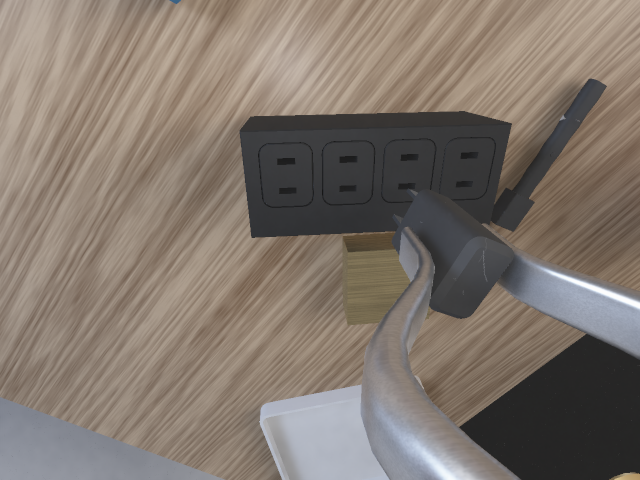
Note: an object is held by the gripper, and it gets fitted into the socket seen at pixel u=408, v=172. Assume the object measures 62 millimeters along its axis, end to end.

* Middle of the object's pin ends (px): [405, 205]
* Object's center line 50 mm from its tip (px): [455, 263]
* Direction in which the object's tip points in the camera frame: [-0.09, -0.44, 0.89]
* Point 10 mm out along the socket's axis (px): [415, 178]
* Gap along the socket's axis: 5.6 mm
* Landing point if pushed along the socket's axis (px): [402, 200]
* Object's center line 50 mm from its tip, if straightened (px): [454, 263]

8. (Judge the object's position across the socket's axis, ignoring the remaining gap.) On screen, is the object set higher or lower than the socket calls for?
lower

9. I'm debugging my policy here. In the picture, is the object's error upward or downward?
Downward

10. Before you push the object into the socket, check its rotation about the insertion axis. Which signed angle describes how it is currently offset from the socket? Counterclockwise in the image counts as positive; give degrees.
-24°

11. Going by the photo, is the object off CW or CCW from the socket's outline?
It's off 24° CW.

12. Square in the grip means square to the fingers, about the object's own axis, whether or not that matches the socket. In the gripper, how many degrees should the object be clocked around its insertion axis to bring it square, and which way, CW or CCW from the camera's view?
24° CCW

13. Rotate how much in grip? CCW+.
+24°

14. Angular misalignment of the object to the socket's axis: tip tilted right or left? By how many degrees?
0 degrees
